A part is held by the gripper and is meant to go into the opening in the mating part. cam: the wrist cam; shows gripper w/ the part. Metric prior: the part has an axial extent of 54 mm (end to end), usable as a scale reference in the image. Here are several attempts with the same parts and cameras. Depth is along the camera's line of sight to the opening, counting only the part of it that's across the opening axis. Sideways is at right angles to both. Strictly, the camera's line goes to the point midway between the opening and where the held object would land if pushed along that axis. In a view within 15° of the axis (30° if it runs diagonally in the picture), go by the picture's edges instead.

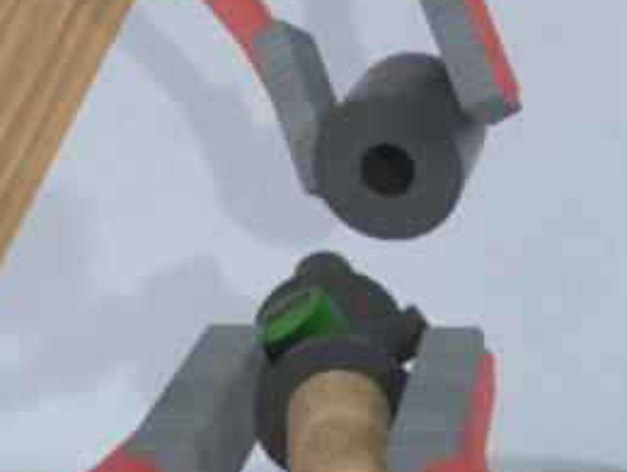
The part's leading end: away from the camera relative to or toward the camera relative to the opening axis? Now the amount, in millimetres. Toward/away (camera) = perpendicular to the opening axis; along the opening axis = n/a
Away, 4 mm

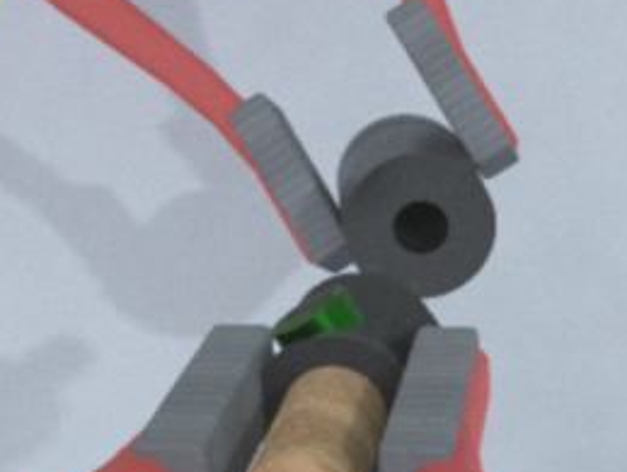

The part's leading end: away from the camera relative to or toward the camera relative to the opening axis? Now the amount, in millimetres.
Toward, 2 mm

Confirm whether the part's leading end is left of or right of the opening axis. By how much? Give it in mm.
Left, 6 mm

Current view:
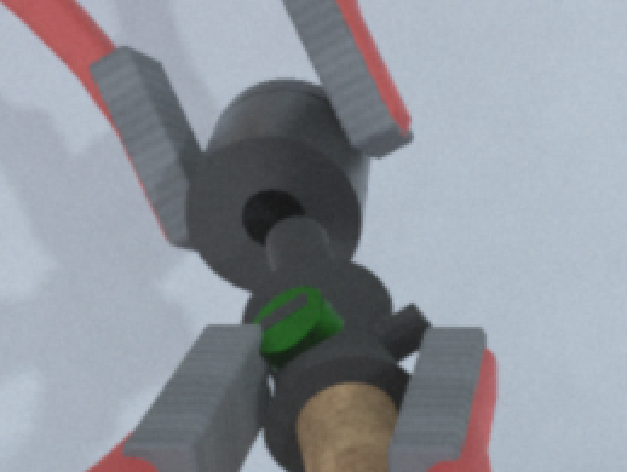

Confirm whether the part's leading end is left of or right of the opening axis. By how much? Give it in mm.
Right, 3 mm

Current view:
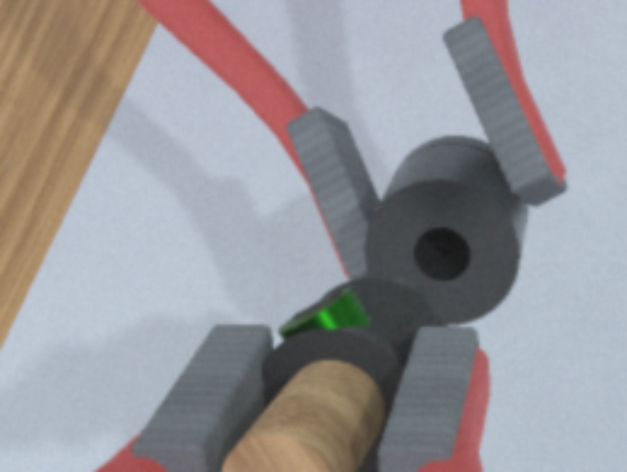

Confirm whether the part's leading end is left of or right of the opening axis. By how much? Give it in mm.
Left, 2 mm
